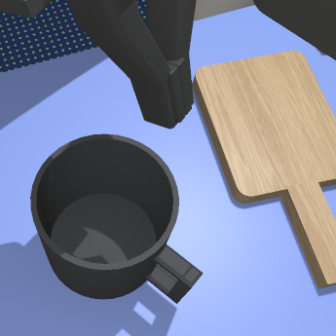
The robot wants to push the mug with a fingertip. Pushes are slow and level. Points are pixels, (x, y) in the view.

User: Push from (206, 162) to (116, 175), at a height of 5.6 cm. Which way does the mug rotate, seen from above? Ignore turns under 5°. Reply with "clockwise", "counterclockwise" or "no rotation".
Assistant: counterclockwise
